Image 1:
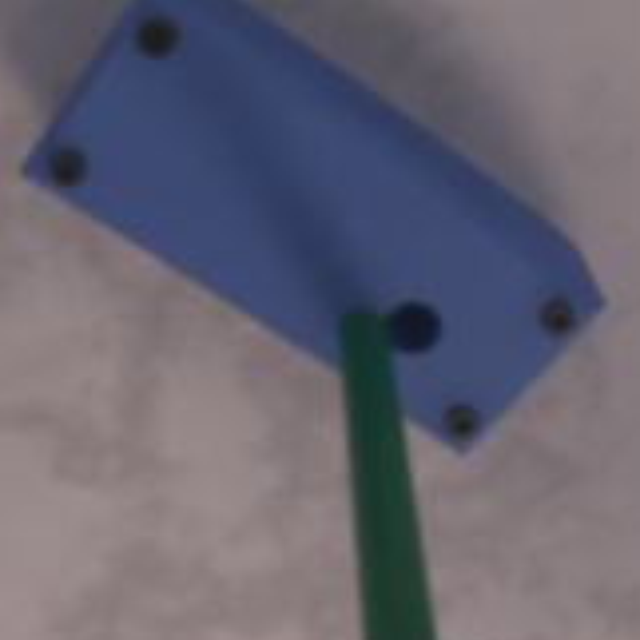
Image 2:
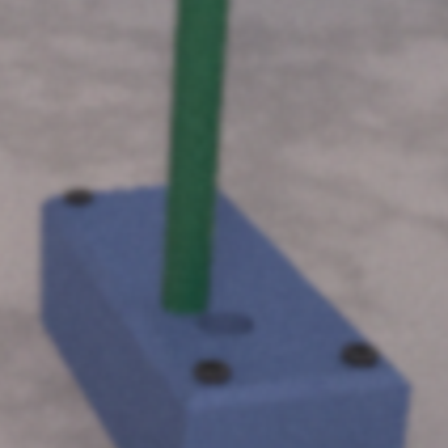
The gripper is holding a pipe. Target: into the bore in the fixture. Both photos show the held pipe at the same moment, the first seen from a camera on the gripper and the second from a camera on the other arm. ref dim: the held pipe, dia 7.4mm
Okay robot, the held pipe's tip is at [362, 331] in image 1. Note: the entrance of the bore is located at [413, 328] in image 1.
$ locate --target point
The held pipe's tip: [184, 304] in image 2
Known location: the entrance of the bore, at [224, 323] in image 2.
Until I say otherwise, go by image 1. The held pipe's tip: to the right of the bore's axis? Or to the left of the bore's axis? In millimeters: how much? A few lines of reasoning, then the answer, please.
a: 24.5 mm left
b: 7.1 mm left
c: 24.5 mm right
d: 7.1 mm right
Tip at [362, 331], bore at [413, 328]
Gap along the axis ≈ 1.0 mm
Pushed straight in, it lands at [362, 328]
Its miss has a component of 50.2 px to the left
Scale that way ≈ 7.03 px/mm
Offset = 50.2 / 7.03 = 7.1 mm
=> b
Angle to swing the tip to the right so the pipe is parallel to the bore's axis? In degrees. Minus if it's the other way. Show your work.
Tip at [362, 331]
50 mm back along its center line: [388, 539]
If it were straight, that would be at [381, 535]
The difference has a component of 6.3 px to the right
At about 9.29 px/mm, that's 6.3 / 9.29 = 0.7 mm
Its rear end leans asin(0.7 / 50) = 1° that way, so its tip points to the left
=> 1
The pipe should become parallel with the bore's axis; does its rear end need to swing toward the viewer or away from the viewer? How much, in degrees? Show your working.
If it were straight, the pipe would be seen about 26° from end-on
It's seen about 27° from end-on
Its rear end leans 27 - 26 = 1° away from the viewer, so its tip points toward the viewer
=> toward, 1°
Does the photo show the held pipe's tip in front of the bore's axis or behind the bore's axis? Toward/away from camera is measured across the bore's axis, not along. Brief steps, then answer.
Image 1: tip at [362, 331], bore at [413, 328]
Image 2: tip at [184, 304], bore at [224, 323]
Let g be the gap along the axis, d the offset away from image 1's camera, and s the offset to the right in image 1
s ≈ -7.1 mm
In image 1 it looks -0.8 mm out along the axis: 0.44 g + 0.9 d + 0.04 s = -0.8
In image 2 it looks 2.6 mm out along the axis: 0.9 g - 0.4 d - 0.18 s = 2.6
Solving: g = 1.0 mm, d = -1.1 mm
=> in front
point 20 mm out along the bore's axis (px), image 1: [424, 396]
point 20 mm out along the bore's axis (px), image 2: [232, 199]
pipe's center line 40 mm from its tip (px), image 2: [199, 51]
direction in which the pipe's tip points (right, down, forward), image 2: [0.06, 0.88, 0.47]
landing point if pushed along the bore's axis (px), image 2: [184, 310]
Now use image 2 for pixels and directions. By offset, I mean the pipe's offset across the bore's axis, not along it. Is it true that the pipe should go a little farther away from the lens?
No
